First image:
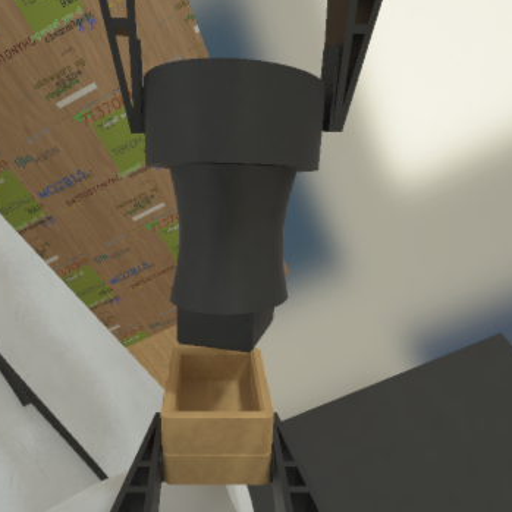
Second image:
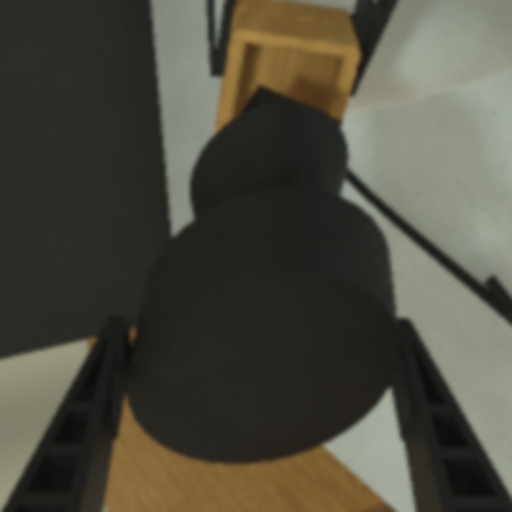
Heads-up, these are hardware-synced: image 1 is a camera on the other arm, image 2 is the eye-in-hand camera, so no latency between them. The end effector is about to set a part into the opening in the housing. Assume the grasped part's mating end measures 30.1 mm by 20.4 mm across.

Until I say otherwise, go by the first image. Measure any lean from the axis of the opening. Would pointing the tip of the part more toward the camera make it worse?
Yes
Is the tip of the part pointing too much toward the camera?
Yes
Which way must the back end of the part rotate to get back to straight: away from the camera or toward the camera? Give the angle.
Toward the camera, 7.8°
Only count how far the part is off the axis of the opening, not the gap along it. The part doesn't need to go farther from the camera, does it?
No, it doesn't.
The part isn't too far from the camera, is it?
Yes, it is.
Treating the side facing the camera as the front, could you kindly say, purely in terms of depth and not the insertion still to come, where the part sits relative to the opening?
Behind it
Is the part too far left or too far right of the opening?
right
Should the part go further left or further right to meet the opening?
left
